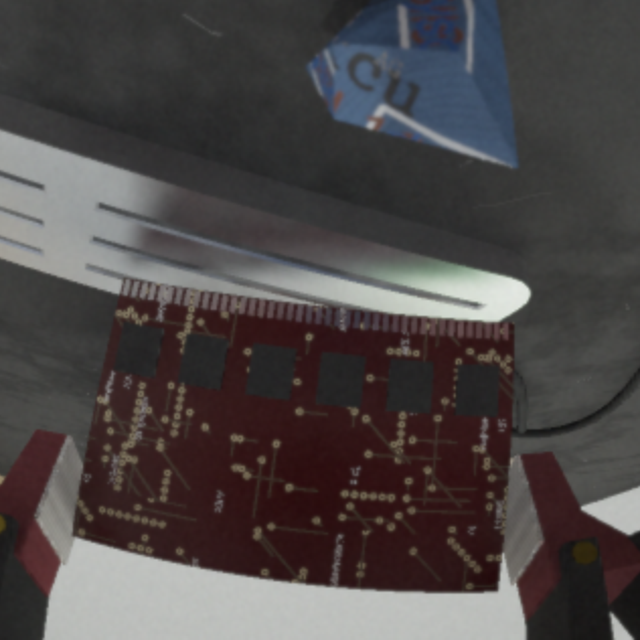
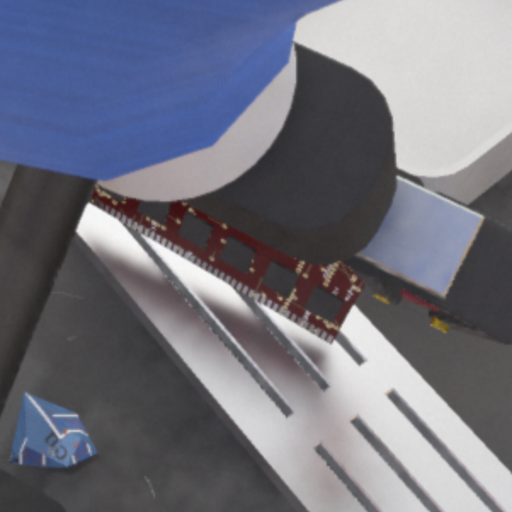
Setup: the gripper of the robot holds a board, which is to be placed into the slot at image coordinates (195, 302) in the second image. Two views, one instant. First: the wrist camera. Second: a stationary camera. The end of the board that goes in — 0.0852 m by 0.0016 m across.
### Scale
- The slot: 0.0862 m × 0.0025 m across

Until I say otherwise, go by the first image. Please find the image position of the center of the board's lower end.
(317, 306)
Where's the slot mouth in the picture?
(309, 266)
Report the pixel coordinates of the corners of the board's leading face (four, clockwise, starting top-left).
(132, 278), (505, 321), (503, 323), (134, 280)
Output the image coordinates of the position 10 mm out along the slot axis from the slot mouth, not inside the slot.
(306, 311)
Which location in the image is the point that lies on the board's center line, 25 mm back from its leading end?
(301, 423)
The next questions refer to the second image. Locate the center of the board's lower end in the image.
(205, 269)
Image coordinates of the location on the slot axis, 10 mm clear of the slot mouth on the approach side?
(198, 285)
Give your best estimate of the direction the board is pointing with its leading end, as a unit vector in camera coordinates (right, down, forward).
[-0.16, 0.66, 0.73]
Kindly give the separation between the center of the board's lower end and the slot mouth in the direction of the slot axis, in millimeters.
4.6
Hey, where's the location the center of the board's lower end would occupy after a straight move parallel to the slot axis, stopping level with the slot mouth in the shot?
(203, 277)
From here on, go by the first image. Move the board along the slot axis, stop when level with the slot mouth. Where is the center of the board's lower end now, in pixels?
(318, 286)
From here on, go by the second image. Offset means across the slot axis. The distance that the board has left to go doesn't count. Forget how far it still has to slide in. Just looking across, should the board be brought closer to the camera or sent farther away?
closer
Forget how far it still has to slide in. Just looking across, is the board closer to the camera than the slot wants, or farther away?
farther away
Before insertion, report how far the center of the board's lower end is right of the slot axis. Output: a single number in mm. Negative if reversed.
+1.0
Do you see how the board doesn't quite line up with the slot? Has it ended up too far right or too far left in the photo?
It's ended up too far right.
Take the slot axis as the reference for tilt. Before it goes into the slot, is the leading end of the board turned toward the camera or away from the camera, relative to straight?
toward
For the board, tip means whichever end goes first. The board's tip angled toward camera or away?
toward
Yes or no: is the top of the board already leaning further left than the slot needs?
no
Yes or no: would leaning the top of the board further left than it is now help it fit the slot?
yes
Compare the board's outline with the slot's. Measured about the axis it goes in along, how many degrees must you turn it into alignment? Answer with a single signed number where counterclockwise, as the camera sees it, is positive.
-22 degrees
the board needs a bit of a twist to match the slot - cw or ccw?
cw
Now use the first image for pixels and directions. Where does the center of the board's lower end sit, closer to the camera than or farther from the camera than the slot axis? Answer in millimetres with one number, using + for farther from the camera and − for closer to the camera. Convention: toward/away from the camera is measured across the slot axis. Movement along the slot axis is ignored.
+8.9
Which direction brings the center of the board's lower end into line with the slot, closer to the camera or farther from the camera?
Closer
